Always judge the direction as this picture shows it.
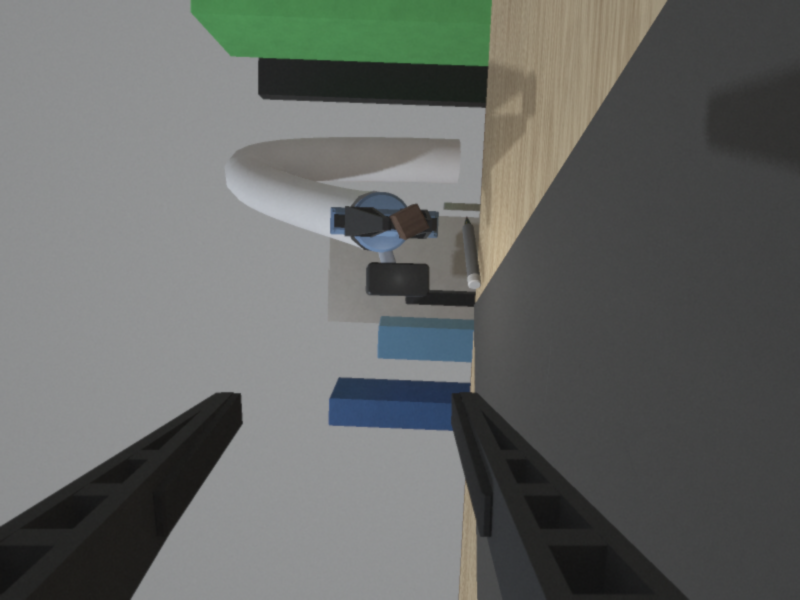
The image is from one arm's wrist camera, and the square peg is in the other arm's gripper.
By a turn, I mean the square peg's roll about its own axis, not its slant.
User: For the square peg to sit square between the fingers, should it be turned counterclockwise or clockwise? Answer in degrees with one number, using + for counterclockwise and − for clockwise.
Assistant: -30
